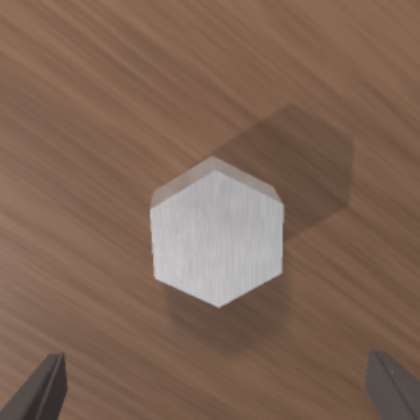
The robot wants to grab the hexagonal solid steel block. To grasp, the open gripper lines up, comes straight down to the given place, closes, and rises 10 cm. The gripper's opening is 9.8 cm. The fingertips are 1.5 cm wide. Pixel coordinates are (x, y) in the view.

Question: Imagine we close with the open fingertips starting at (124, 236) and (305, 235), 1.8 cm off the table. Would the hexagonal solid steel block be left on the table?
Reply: No
